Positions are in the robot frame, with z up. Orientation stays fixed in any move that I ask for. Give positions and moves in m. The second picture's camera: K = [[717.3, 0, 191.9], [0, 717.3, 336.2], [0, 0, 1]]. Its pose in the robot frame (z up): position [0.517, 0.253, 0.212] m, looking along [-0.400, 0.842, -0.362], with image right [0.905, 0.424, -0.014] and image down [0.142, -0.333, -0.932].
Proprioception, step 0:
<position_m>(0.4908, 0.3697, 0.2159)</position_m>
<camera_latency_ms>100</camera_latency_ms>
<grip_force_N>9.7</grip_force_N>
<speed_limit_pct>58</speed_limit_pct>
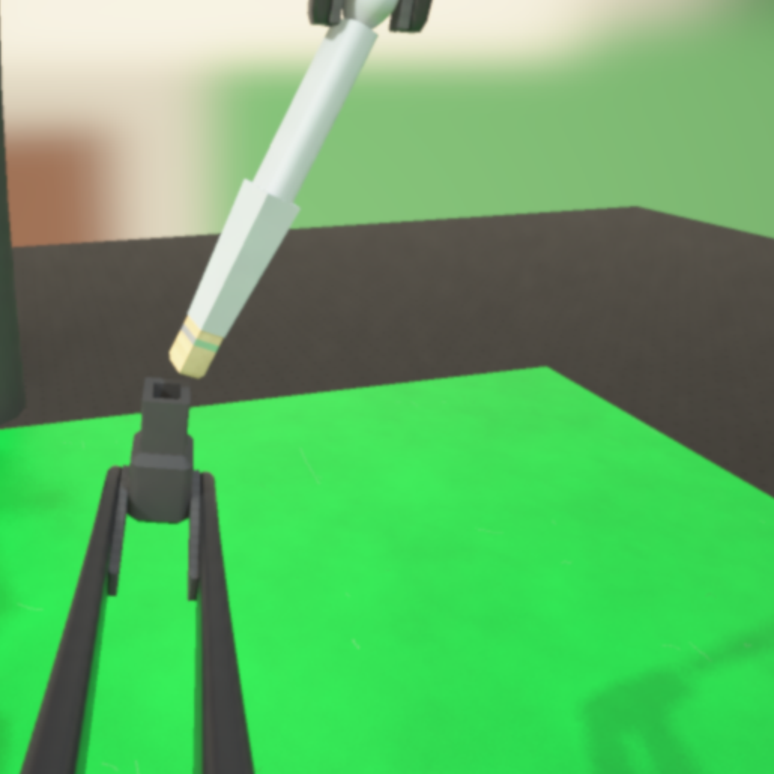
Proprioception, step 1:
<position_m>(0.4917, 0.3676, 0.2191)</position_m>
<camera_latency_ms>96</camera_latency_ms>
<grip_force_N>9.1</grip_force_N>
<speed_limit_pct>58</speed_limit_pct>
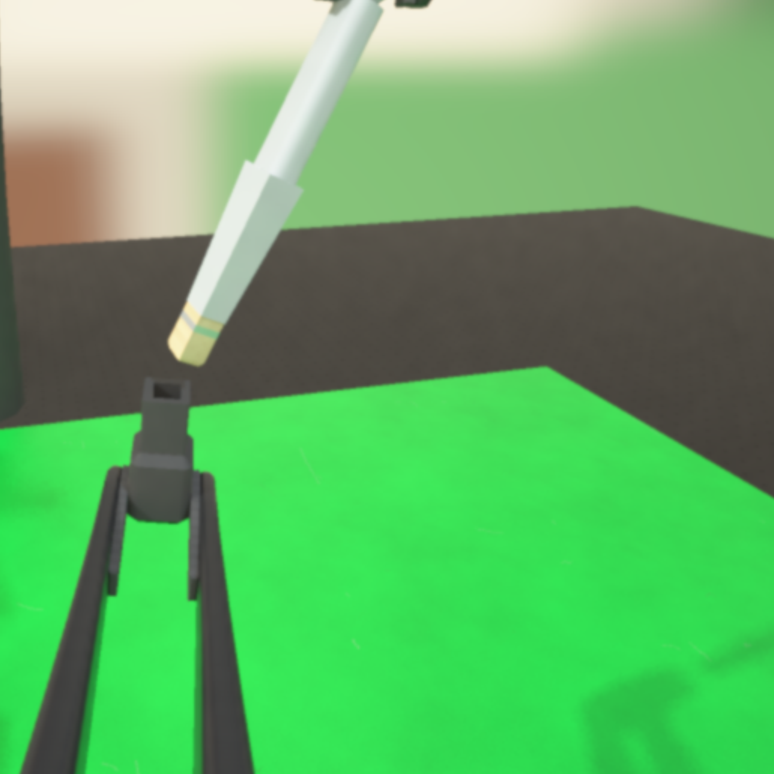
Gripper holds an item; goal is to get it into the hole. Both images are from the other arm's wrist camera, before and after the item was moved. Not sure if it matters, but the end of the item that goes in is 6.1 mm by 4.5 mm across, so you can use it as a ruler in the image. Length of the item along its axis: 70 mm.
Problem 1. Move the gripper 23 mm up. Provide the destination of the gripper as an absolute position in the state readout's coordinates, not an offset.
(0.4917, 0.3676, 0.2421)
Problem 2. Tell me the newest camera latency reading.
96 ms
